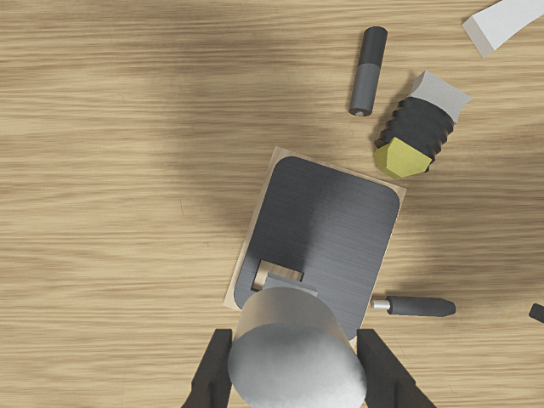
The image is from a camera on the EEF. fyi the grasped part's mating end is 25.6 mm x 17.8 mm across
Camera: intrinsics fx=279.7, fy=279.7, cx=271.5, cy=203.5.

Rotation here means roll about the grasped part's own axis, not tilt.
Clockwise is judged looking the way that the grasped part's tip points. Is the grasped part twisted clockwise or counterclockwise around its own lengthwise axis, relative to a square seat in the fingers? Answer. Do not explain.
clockwise
